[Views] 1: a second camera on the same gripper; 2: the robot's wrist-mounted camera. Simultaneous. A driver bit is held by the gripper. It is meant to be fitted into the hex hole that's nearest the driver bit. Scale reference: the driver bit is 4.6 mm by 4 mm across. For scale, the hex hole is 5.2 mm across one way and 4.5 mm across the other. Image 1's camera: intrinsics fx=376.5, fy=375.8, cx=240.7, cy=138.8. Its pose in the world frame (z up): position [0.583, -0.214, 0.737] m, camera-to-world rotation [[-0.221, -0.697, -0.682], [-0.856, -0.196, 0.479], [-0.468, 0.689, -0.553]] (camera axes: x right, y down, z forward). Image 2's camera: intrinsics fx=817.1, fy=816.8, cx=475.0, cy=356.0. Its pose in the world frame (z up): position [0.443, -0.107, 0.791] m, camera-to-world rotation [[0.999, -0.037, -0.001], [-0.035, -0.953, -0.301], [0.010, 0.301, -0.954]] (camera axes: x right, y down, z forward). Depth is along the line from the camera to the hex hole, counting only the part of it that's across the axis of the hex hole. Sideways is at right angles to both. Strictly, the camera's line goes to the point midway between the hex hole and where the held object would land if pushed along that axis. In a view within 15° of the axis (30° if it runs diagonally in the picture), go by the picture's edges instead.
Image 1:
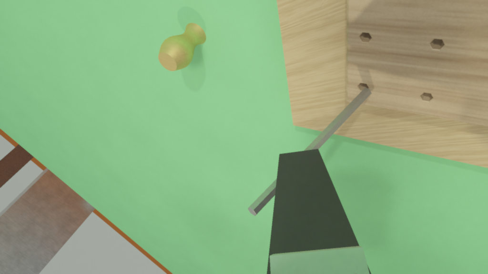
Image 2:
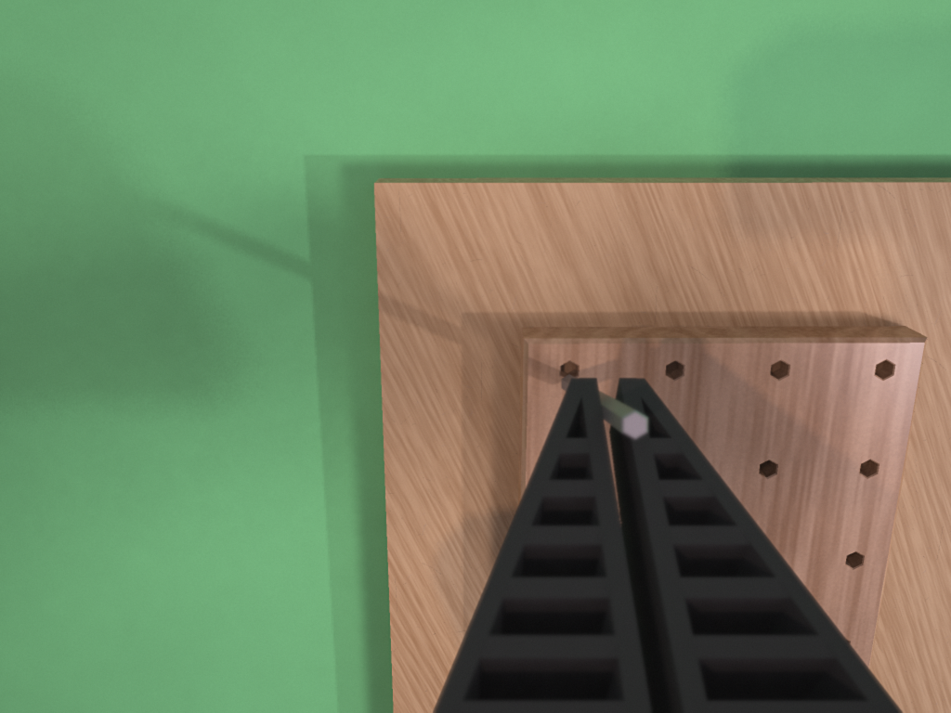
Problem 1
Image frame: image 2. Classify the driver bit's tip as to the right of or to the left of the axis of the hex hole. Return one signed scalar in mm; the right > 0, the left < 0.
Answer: -1.1

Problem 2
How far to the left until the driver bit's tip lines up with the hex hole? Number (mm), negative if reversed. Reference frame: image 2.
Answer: -1.1
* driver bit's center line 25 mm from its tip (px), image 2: [582, 392]
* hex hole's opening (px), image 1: [363, 87]

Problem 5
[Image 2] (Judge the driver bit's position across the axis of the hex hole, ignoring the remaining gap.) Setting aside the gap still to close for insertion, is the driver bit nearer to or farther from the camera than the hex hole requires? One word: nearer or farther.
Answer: farther

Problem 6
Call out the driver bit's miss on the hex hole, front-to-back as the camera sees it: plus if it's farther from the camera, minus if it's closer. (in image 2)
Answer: +2.4 mm
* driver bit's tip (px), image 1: [367, 91]
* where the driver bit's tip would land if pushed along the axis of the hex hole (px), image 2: [568, 380]
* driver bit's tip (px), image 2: [569, 383]
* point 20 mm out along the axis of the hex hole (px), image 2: [579, 398]

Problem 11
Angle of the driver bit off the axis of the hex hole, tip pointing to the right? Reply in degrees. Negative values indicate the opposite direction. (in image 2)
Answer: -5

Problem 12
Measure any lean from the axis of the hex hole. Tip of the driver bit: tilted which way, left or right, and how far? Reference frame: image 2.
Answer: 5° to the left

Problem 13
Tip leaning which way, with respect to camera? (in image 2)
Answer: Away from the camera.
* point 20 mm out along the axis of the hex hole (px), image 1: [350, 115]
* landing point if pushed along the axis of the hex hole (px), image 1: [368, 88]
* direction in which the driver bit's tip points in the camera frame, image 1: [0.67, -0.61, 0.42]
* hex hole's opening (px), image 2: [569, 371]
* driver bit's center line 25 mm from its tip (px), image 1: [337, 123]
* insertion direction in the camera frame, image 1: [0.47, -0.69, 0.55]

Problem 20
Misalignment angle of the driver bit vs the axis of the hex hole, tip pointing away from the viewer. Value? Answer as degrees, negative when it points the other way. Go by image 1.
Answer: -4

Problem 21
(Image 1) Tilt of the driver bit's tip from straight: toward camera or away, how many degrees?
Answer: Toward, 4°

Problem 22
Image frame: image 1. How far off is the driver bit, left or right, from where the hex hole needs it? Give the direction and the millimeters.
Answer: 2.5 mm right
